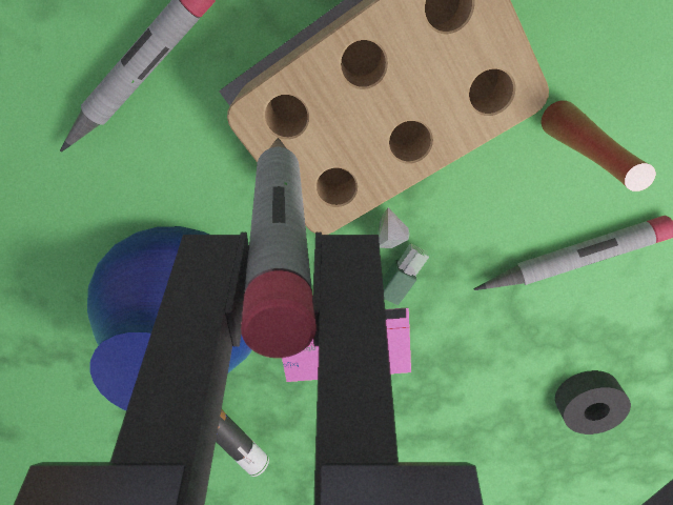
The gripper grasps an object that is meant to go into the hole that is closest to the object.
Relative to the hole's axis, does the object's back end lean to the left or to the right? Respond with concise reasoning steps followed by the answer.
Leading end at (278, 139)
50 mm back along its center line: (278, 193)
If it were straight, that would be at (260, 193)
The difference has a component of 16.4 px to the right
At about 3.54 px/mm, that's 16.4 / 3.54 = 4.6 mm
Its back end leans asin(4.6 / 50) = 5° that way, so its leading end points to the left
Answer: Right
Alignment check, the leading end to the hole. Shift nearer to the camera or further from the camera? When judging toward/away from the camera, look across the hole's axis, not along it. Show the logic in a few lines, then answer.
Leading end at (278, 139), hole at (286, 116)
Gap along the axis ≈ 42.1 mm
Pushed straight in, it lands at (287, 110)
Its miss has a component of 6.4 px nearer to the camera
Scale that way ≈ 2.24 px/mm
Offset = 6.4 / 2.24 = 2.9 mm
Answer: Further
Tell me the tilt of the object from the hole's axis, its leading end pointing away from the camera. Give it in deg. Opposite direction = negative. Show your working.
Leading end at (278, 139)
50 mm back along its center line: (278, 193)
If it were straight, that would be at (260, 193)
The difference has a component of 5.4 px nearer to the camera
At about 3.2 px/mm, that's 5.4 / 3.2 = 1.7 mm
Its back end leans asin(1.7 / 50) = 2° that way, so its leading end points further from the camera
Answer: 2
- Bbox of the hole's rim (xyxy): [264, 94, 307, 137]
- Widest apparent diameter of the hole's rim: 44 px
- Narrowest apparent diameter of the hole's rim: 41 px
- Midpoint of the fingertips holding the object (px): (283, 249)
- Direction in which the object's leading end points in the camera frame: [-0.10, -0.49, 0.86]
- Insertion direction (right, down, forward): [0.00, -0.50, 0.87]
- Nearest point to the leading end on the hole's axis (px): (276, 147)
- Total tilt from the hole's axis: 6°
